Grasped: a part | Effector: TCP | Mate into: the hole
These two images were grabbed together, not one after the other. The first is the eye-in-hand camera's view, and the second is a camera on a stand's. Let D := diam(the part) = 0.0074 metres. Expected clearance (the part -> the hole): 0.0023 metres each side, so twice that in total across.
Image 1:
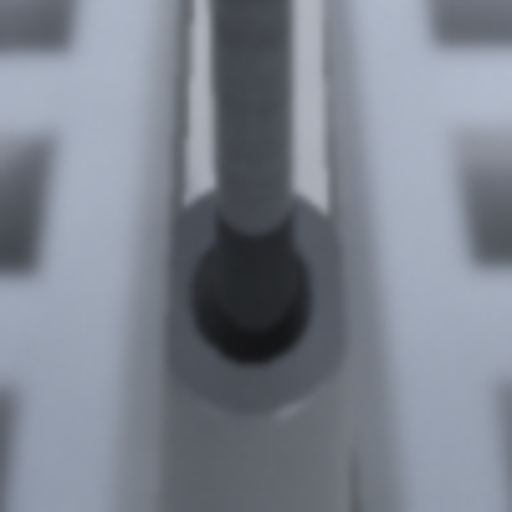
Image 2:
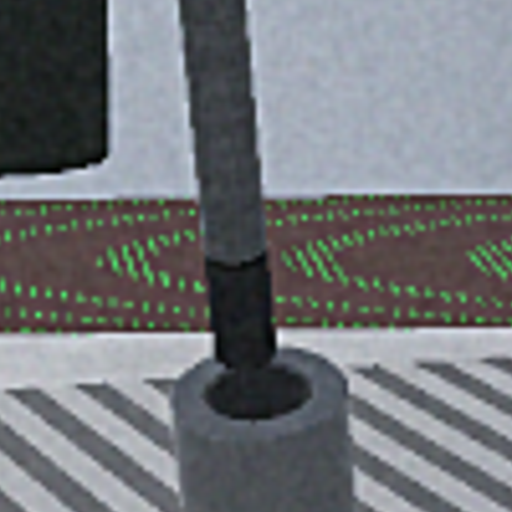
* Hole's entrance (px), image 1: [251, 289]
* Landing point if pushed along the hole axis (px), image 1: [255, 312]
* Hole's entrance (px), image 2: [258, 390]
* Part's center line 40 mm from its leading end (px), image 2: [216, 44]
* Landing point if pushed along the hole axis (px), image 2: [248, 383]
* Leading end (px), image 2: [245, 359]
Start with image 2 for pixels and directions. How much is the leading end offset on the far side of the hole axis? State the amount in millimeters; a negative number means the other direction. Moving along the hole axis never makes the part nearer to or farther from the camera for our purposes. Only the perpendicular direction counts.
1.8
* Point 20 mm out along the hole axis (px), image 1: [249, 156]
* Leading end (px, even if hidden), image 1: [255, 291]
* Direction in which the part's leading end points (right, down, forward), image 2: [0.07, 0.75, 0.66]
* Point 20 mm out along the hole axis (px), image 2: [243, 239]
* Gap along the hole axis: 3.3 mm
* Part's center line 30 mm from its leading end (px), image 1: [252, 79]
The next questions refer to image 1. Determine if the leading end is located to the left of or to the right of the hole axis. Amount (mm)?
Right, 0.4 mm
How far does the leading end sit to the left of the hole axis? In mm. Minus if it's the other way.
-0.4
